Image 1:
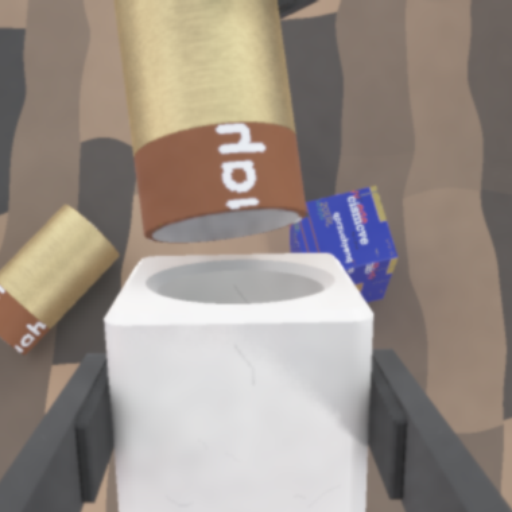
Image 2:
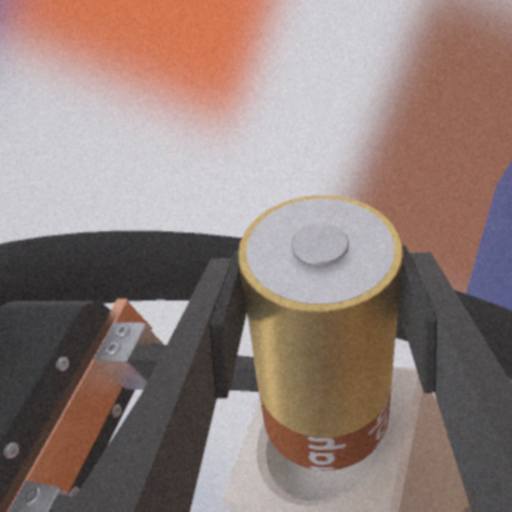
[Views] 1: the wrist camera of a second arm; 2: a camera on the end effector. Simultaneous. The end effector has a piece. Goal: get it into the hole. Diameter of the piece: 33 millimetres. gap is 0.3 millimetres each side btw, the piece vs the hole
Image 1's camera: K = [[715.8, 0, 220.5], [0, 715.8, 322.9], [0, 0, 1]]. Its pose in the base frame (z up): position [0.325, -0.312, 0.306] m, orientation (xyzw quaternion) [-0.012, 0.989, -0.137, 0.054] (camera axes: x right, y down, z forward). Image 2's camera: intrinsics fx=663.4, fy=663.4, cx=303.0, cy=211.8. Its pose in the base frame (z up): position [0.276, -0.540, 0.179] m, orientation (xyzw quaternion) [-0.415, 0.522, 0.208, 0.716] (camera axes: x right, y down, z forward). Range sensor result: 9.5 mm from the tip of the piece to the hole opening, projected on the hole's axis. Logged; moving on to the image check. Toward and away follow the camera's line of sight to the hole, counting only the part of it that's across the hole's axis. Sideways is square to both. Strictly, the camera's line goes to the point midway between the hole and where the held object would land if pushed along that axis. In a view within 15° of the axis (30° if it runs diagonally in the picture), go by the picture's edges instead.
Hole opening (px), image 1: (239, 279)
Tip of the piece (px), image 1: (225, 227)
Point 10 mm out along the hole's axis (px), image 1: (239, 229)
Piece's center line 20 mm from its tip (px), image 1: (212, 130)
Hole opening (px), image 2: (318, 436)
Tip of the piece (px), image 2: (325, 411)
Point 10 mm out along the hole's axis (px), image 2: (304, 418)
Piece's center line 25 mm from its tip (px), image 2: (323, 354)
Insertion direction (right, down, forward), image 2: [0.39, 0.68, 0.62]
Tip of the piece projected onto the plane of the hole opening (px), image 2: (338, 428)
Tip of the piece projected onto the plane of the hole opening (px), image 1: (226, 273)

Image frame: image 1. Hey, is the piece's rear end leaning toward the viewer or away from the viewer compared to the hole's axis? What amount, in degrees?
Away, 19°

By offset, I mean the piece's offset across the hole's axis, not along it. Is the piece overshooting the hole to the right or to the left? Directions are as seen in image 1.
left

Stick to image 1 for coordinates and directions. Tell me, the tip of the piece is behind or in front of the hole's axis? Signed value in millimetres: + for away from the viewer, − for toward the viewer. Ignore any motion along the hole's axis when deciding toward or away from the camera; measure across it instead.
5.2
